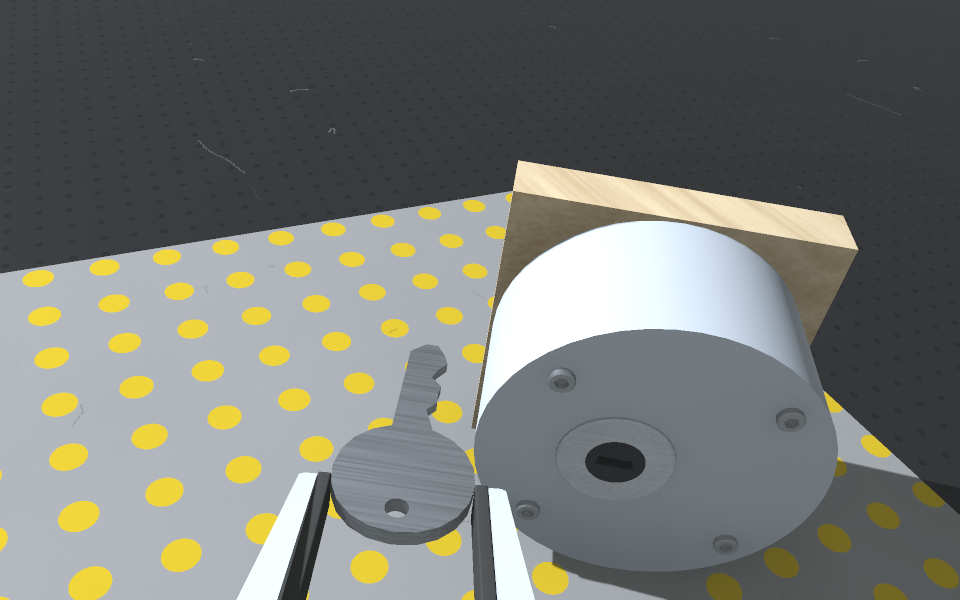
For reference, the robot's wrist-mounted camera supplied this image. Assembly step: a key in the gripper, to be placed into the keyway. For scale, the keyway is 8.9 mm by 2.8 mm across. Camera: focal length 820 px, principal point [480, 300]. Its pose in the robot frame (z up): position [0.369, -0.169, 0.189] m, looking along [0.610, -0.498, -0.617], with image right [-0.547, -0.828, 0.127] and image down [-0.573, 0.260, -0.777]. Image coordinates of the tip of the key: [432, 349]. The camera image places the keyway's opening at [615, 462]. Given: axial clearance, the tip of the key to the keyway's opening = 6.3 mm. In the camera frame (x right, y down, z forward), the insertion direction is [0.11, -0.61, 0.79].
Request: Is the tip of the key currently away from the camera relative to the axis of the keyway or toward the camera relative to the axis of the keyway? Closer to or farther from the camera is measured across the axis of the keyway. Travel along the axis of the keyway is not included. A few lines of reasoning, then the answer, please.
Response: Tip at [432, 349], keyway at [615, 462]
Gap along the axis ≈ 6.3 mm
Pushed straight in, it lands at [436, 329]
Its miss has a component of 113.9 px toward the camera
Scale that way ≈ 3.18 px/mm
Offset = 113.9 / 3.18 = 35.8 mm
=> Toward
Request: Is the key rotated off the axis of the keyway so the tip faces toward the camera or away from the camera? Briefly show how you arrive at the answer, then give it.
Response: Tip at [432, 349]
30 mm back along its center line: [409, 450]
If it were straight, that would be at [405, 458]
The difference has a component of 7.9 px toward the camera
At about 3.78 px/mm, that's 7.9 / 3.78 = 2.1 mm
Its back end leans asin(2.1 / 30) = 4° that way, so its tip points away from the camera
=> Away
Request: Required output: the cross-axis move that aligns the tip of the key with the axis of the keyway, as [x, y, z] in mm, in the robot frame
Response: [-29.6, -35.2, -31.4]
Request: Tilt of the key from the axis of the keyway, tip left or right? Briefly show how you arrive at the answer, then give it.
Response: Tip at [432, 349]
30 mm back along its center line: [409, 450]
If it were straight, that would be at [405, 458]
The difference has a component of 4.9 px right
At about 5.55 px/mm, that's 4.9 / 5.55 = 0.9 mm
Its back end leans asin(0.9 / 30) = 2° that way, so its tip points left
=> Left
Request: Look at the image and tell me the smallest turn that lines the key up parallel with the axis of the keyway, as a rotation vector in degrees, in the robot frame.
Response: [-3, -3, -1]
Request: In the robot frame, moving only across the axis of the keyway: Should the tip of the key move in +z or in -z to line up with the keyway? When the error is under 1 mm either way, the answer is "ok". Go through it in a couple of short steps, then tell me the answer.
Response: Move right ≈ 42.7 mm, along [-0.64, -0.76, 0.10]
Move away from the camera ≈ 35.8 mm, along [-0.06, -0.08, -1.00]
z: 42.7 × 0.1 + 35.8 × -1.0 = -31.5 mm
=> -z
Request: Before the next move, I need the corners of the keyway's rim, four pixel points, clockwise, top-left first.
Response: [598, 455], [635, 462], [632, 469], [595, 463]
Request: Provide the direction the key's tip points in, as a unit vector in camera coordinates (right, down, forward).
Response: [0.08, -0.55, 0.83]
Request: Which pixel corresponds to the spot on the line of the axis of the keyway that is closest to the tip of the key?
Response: [615, 483]
